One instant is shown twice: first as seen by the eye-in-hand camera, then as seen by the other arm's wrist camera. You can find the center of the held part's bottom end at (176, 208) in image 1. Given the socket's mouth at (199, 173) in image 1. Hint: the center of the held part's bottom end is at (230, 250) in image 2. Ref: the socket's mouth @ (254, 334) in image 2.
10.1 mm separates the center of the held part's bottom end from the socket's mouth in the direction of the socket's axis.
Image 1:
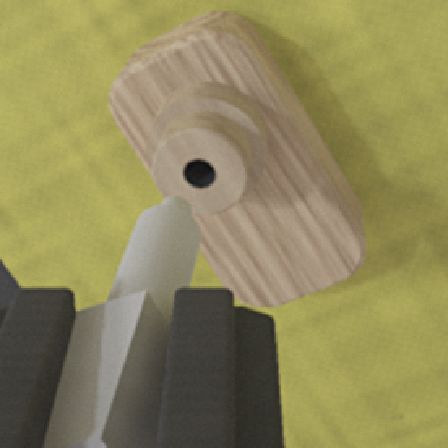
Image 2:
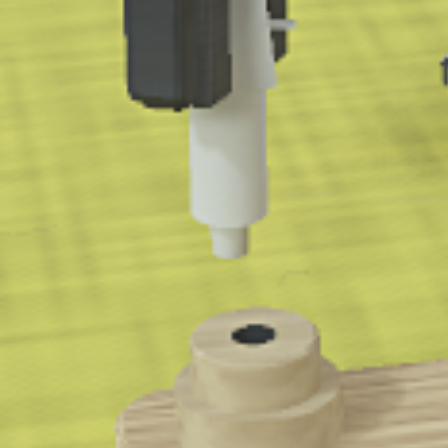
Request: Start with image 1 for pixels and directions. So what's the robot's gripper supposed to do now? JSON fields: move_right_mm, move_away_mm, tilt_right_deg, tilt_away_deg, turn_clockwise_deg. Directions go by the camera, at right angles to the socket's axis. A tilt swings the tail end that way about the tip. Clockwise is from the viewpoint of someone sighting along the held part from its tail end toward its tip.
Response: {"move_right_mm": 1.7, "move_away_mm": 1.0, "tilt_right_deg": 0, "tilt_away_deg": -3, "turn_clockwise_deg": 0}
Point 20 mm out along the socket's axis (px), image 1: (172, 273)
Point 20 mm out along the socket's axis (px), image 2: (242, 158)
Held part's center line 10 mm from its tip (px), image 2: (228, 162)
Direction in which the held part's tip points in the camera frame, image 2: [0.05, 0.93, 0.37]
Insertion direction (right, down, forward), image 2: [0.09, 0.94, 0.33]
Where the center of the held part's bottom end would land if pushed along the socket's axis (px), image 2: (237, 338)
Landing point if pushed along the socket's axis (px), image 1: (189, 164)
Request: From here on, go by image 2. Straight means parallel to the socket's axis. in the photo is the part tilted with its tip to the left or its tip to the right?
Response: left
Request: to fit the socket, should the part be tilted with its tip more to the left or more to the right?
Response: right
